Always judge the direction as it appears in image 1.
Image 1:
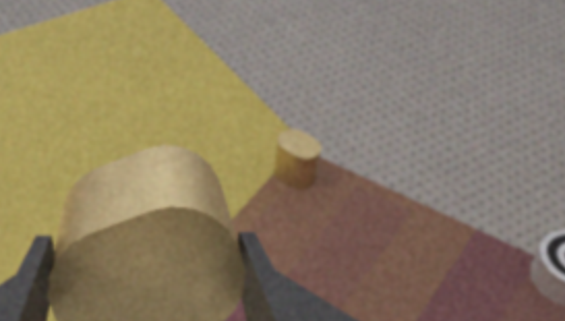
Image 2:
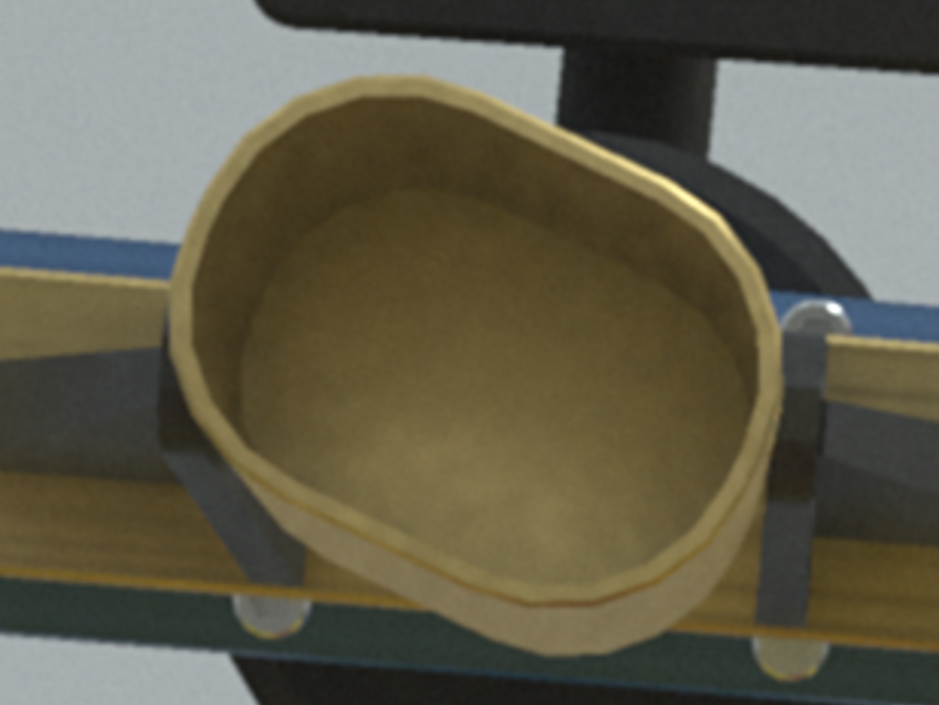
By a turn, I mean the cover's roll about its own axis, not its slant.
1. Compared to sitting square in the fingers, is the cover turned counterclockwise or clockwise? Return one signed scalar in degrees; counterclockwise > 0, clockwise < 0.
21
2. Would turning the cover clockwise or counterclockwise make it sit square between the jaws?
Clockwise
